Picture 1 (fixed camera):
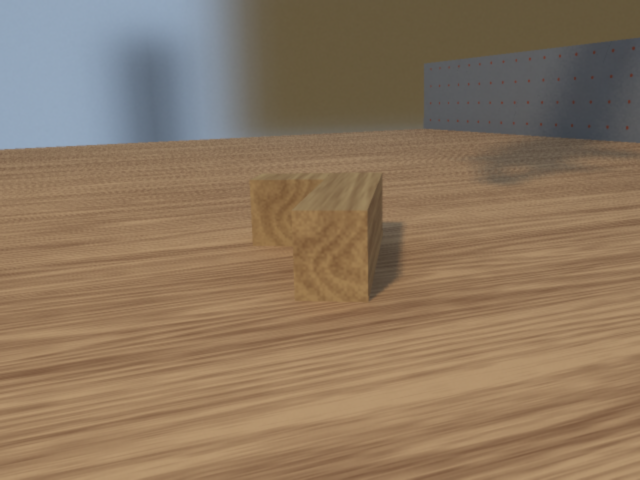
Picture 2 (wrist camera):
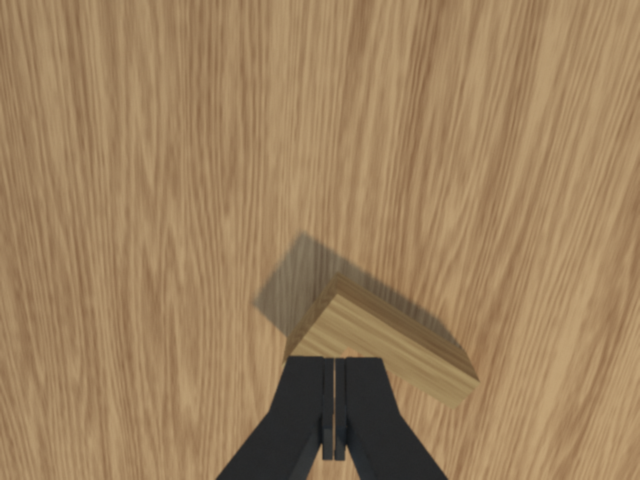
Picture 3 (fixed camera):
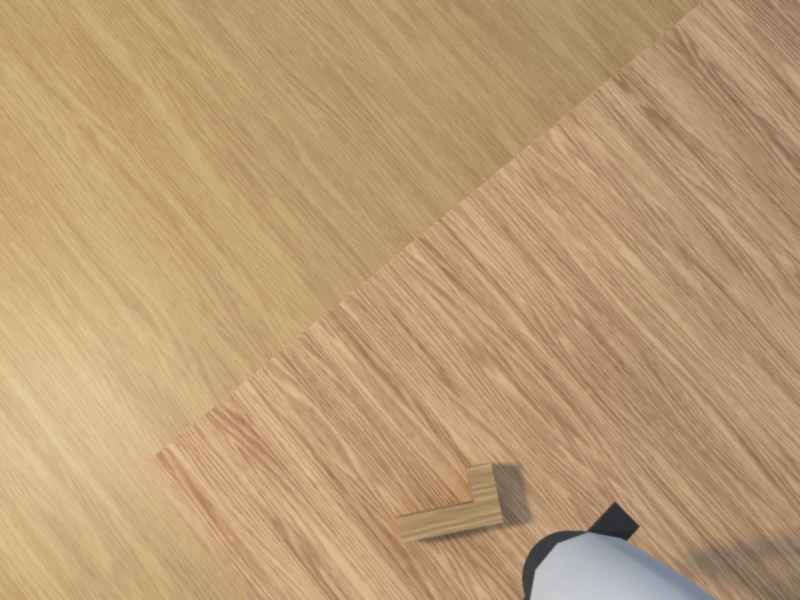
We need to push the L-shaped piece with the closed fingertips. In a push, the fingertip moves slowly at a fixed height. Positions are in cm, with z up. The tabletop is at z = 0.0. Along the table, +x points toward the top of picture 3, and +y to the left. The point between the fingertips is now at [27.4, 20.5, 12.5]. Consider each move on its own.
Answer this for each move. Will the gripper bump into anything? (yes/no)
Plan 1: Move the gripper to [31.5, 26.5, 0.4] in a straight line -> yes
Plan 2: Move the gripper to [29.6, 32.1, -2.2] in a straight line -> yes
